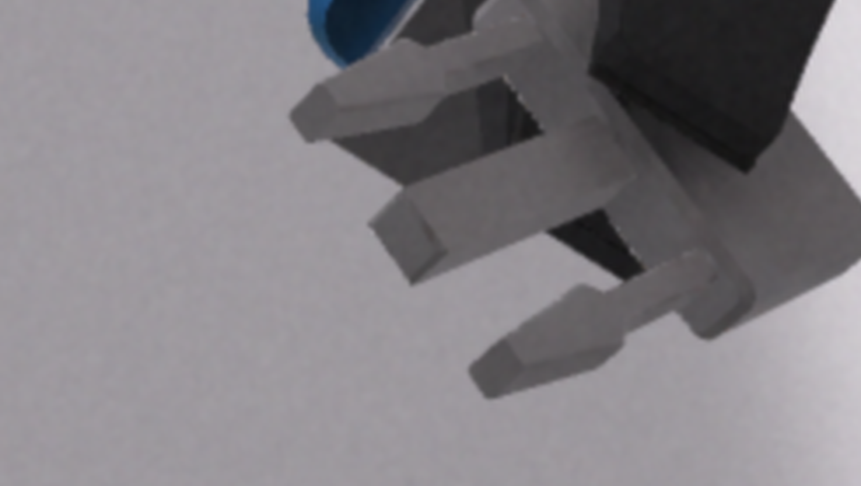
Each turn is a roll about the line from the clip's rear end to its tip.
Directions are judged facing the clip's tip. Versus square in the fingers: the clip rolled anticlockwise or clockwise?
Clockwise
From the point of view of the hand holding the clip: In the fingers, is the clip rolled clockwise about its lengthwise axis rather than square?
No
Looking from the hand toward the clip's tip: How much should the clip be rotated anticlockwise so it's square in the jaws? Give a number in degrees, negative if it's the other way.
-6.9
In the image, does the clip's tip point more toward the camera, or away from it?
Toward
